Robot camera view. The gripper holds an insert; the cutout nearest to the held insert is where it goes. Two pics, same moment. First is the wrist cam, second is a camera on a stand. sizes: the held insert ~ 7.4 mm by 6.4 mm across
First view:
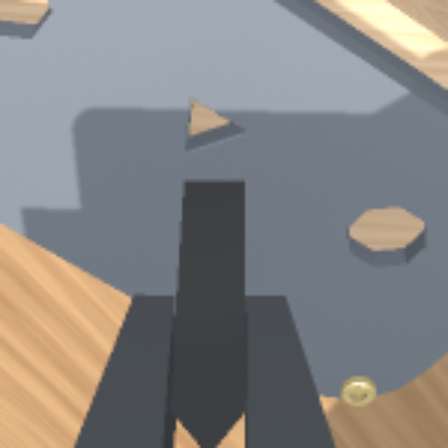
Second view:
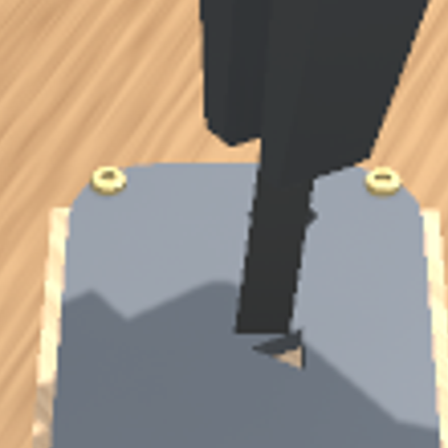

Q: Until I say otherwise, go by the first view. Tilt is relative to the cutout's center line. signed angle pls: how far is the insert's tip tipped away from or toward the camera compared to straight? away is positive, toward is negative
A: +6°

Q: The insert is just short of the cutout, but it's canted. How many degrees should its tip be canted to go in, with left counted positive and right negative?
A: -2°

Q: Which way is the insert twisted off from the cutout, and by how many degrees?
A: Counterclockwise, 36°

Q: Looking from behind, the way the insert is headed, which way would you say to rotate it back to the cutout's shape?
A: Clockwise.

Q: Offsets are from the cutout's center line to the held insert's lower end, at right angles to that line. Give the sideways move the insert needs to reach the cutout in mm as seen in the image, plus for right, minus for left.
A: -1.6 mm

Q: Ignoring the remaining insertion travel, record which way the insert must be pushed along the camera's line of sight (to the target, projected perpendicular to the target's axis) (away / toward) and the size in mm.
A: Toward, 4.9 mm

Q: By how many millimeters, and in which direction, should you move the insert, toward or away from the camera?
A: 4.9 mm toward the camera
